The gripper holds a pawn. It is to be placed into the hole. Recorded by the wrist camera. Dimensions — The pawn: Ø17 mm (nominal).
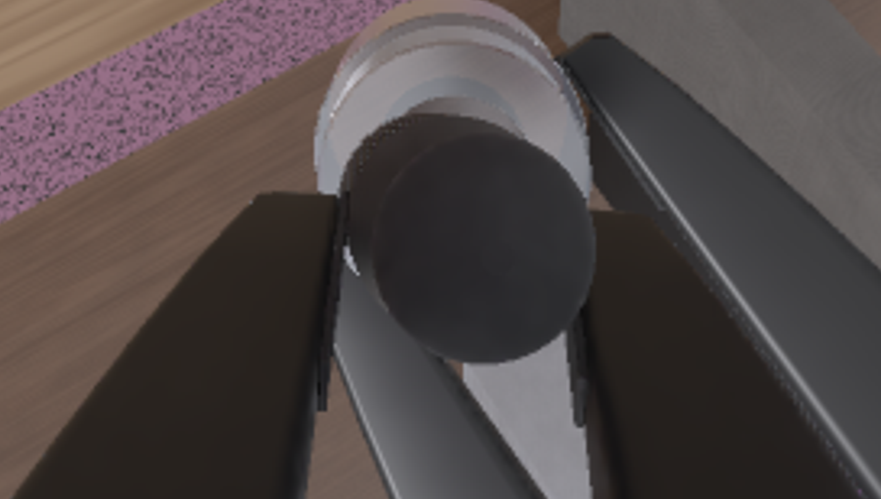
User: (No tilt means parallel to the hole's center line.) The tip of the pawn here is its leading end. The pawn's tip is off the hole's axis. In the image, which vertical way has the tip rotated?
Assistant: Down
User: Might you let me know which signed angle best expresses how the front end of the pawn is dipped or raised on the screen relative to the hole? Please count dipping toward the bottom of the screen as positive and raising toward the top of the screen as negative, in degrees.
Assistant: +8°
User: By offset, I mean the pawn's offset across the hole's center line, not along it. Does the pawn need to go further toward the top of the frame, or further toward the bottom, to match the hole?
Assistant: Further toward the bottom
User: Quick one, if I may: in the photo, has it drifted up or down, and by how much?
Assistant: Up, 0.9 mm
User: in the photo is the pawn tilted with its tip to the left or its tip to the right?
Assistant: left
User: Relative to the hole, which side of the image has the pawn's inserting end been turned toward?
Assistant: Left
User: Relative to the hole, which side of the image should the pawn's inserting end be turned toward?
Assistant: Right
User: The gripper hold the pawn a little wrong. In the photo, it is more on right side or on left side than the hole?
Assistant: Left side
